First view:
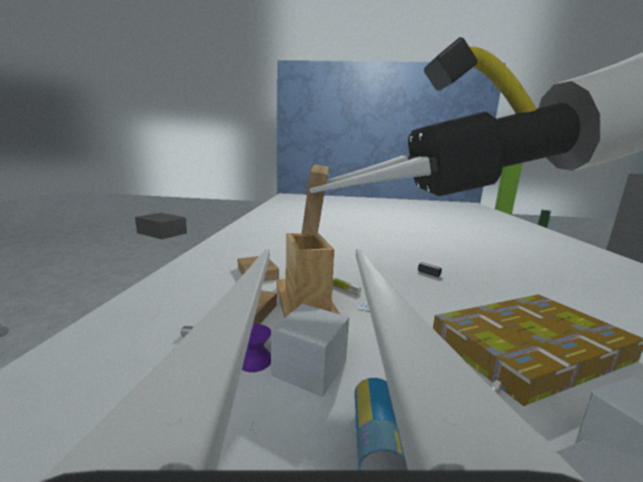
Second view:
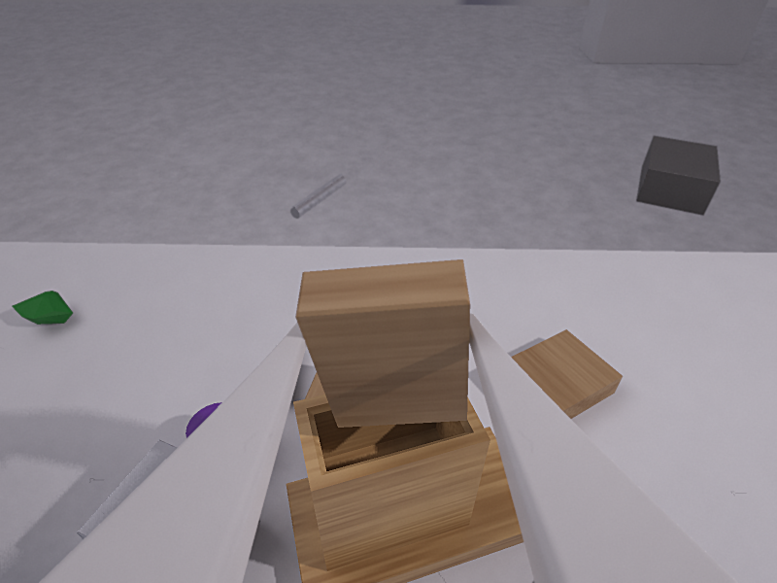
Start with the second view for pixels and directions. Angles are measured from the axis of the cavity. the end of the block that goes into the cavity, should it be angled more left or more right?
left
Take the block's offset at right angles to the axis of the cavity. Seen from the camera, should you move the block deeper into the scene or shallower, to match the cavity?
Deeper
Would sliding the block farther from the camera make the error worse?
No
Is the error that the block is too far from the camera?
No
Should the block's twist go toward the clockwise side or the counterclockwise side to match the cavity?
counterclockwise
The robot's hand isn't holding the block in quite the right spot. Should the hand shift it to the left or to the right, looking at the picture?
It should shift it to the left.
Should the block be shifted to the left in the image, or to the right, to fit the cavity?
It should be shifted to the left.
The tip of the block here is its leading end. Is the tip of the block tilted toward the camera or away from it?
away
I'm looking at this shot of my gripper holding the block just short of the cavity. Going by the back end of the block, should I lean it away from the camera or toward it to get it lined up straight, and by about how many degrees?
Away from the camera, 6.9°
